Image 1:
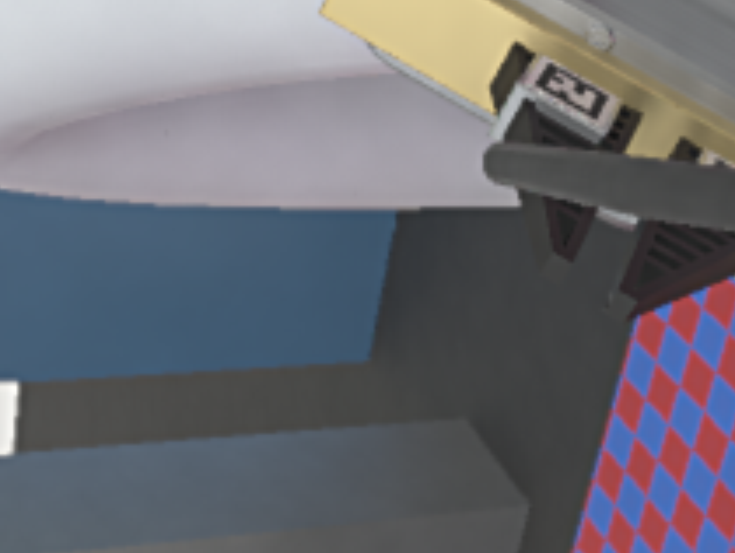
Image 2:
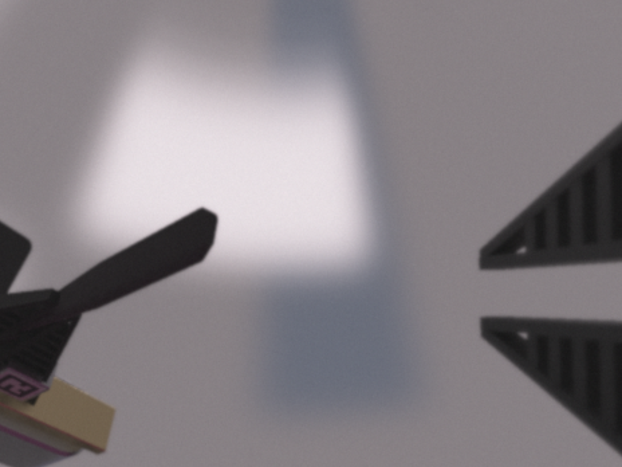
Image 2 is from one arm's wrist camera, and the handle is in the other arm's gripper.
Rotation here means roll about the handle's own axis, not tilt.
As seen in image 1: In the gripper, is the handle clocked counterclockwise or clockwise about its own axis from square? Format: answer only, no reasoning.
Clockwise
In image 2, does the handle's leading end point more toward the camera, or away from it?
Toward
